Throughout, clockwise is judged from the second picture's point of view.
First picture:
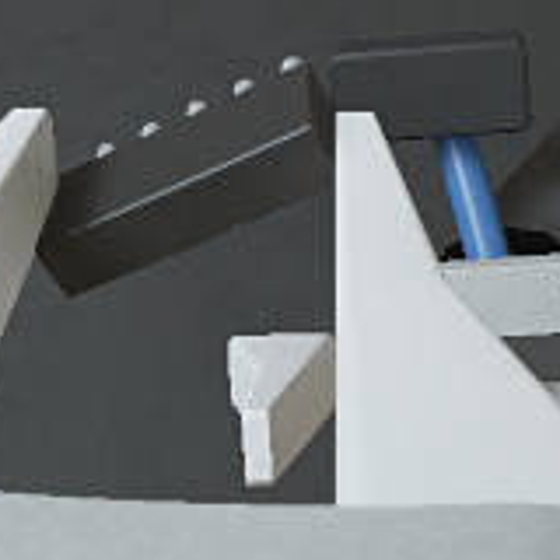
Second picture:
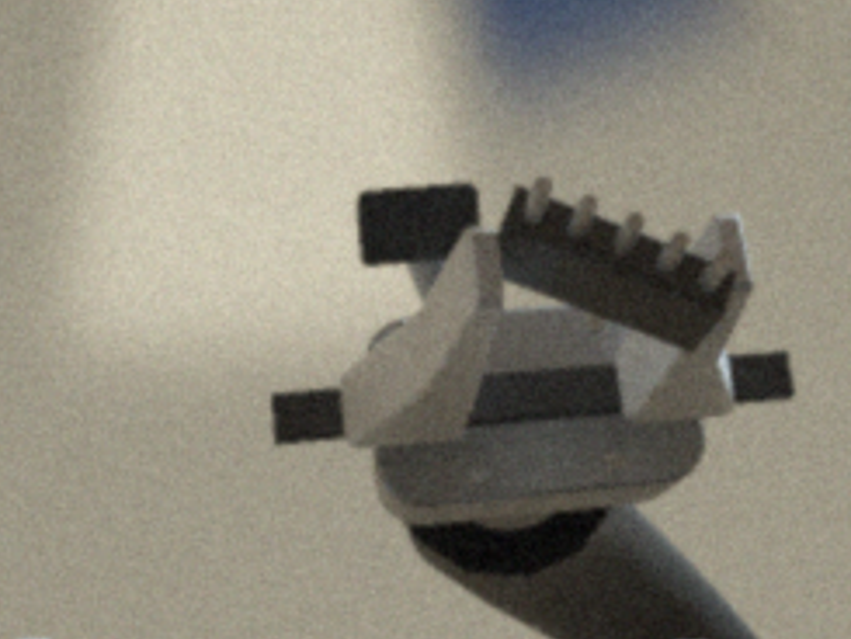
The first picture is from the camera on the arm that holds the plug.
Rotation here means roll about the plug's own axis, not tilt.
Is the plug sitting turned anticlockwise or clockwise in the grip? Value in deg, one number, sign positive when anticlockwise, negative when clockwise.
-26

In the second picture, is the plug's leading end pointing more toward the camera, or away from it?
toward

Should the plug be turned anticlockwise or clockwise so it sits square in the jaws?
anticlockwise
